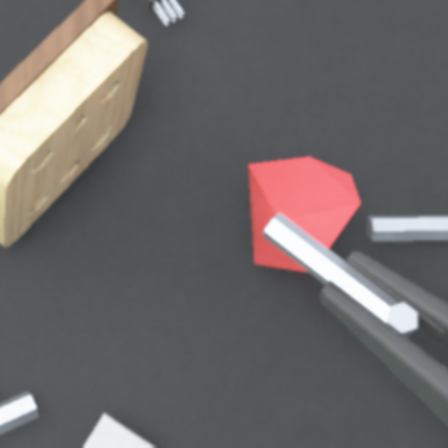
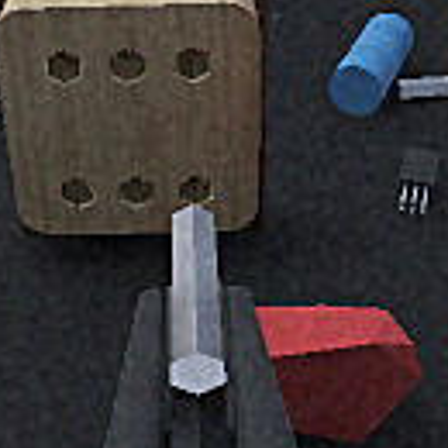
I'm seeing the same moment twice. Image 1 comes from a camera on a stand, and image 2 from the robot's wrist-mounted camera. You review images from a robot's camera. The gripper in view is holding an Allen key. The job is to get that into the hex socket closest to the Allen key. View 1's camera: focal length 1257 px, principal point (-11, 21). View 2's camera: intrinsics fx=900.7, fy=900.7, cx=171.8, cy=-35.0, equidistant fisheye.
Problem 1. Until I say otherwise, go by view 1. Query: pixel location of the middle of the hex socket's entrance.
(111, 90)

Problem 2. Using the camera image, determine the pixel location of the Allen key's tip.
(270, 223)

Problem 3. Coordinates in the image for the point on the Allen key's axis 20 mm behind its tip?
(341, 278)

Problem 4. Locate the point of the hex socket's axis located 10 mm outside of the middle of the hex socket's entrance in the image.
(142, 116)

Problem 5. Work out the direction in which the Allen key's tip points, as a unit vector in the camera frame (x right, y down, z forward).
[-0.74, -0.57, 0.37]

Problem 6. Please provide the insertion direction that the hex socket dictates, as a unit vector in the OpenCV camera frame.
[-0.73, -0.60, 0.32]

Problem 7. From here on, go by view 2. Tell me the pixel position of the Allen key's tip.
(193, 222)

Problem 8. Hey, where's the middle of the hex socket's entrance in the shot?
(192, 64)

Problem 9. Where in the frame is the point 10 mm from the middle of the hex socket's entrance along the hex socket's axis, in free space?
(193, 89)

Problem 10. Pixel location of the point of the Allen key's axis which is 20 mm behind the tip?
(195, 309)

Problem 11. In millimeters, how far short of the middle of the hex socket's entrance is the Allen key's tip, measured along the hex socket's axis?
49.5 mm

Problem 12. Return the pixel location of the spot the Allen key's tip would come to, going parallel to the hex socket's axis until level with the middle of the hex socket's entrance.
(189, 66)

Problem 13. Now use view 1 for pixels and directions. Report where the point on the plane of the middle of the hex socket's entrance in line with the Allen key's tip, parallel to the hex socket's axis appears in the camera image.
(109, 93)

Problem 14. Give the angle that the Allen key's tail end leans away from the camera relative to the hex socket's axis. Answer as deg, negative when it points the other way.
-3

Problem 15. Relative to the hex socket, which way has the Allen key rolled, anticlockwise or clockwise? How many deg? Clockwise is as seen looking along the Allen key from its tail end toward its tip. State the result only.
0 degrees

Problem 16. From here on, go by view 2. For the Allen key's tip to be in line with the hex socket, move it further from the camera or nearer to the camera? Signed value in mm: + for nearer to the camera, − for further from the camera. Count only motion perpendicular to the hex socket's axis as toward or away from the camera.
+0.4
